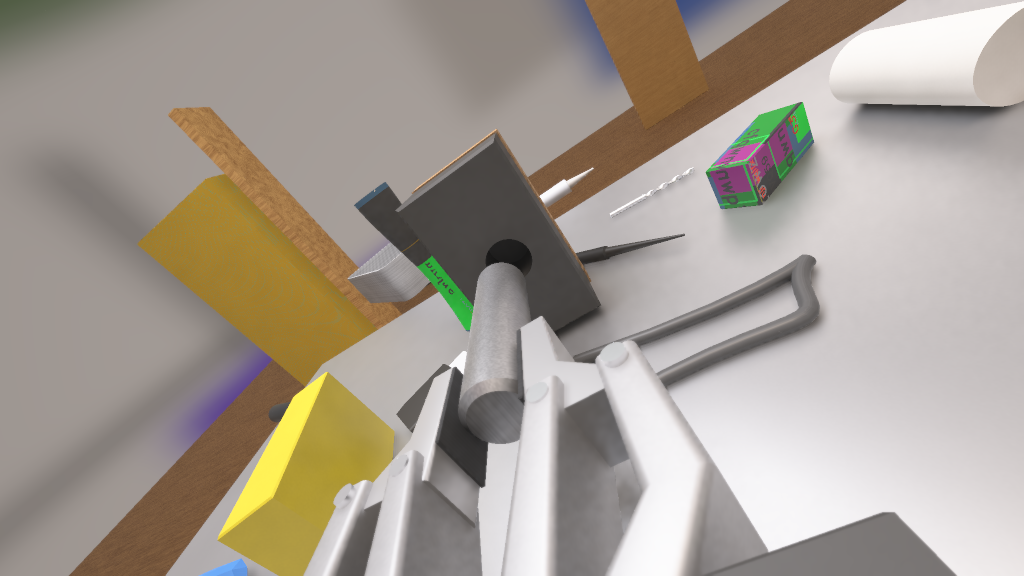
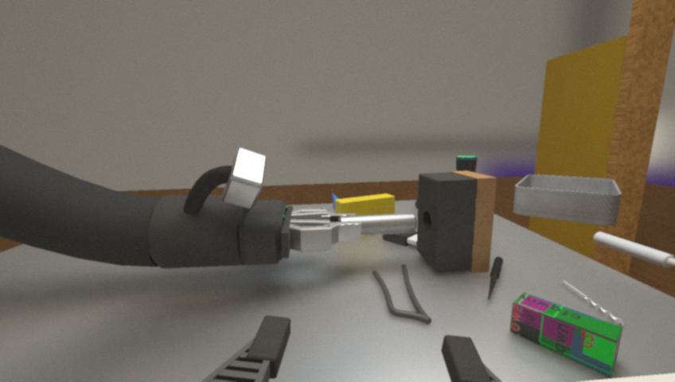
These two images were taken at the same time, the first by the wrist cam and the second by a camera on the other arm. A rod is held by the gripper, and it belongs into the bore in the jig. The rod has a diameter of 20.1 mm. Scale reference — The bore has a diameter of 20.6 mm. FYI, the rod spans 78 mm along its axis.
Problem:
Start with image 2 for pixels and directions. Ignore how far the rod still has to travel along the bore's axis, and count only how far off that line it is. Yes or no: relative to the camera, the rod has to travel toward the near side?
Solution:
Yes
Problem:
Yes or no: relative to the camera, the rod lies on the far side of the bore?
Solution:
Yes
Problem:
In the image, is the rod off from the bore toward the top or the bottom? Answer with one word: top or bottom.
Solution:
bottom
